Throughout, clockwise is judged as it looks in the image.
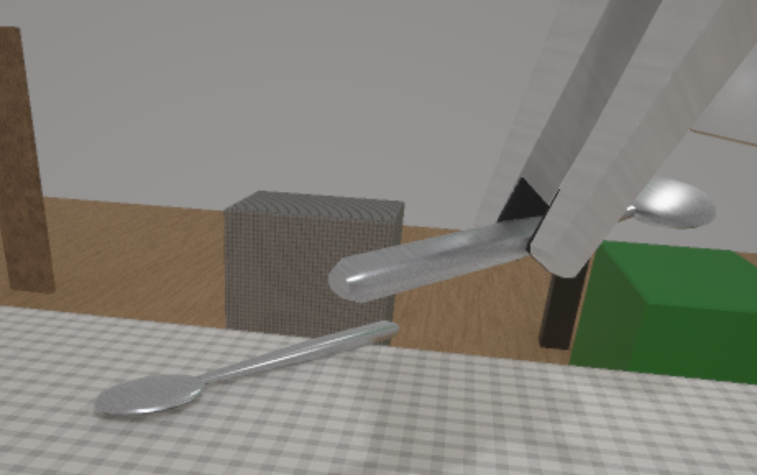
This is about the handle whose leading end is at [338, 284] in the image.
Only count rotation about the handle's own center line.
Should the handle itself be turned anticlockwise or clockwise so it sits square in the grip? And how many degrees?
13° anticlockwise
